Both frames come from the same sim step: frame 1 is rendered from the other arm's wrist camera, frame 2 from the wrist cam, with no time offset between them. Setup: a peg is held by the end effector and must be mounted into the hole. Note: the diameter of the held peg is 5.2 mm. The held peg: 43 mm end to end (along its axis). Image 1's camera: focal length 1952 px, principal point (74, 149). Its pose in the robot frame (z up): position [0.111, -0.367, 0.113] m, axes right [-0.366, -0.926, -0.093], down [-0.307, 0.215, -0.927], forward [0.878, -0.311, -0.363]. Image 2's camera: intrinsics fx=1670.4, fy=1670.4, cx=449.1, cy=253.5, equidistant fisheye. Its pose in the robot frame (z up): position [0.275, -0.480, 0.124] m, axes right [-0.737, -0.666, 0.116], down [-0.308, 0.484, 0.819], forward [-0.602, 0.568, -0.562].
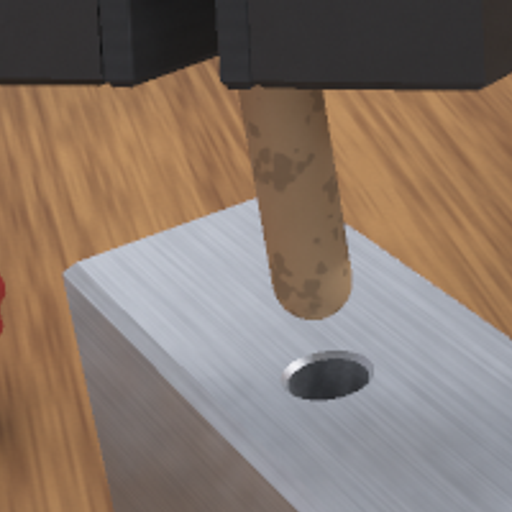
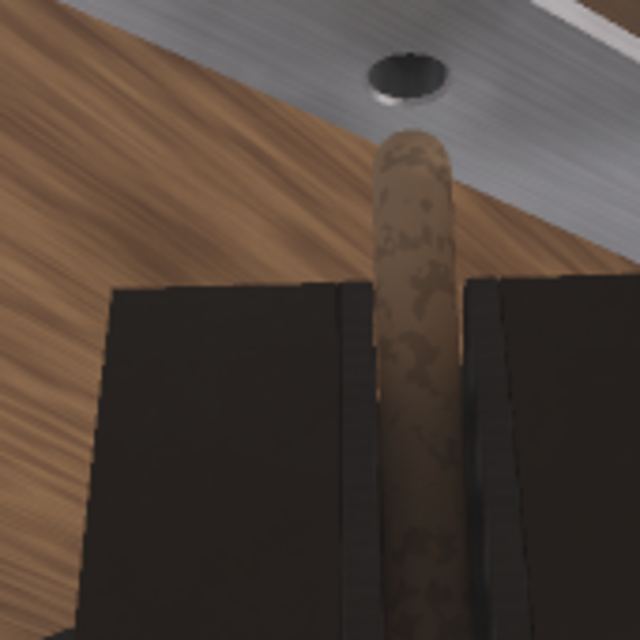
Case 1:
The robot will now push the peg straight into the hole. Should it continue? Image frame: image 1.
Yes. It's lined up and straight, so guide it straight in.

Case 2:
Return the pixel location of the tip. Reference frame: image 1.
(317, 314)

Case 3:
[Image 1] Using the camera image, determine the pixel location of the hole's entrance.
(327, 374)

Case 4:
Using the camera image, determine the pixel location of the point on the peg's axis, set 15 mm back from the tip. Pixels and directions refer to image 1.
(282, 104)

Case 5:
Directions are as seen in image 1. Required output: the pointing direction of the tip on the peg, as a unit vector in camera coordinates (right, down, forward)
[0.19, 0.90, 0.39]

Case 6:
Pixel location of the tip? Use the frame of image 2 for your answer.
(410, 136)

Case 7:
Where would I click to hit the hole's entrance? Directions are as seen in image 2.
(407, 80)

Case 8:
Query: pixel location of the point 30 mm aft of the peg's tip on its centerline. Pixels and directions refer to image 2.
(426, 566)

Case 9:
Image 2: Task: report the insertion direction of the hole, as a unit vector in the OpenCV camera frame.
[-0.05, -0.87, 0.50]

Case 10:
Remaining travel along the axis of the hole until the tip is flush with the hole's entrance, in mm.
4.6 mm

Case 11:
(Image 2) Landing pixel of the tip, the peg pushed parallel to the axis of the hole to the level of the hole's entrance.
(408, 80)

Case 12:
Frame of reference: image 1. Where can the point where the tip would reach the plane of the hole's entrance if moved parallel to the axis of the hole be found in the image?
(327, 374)
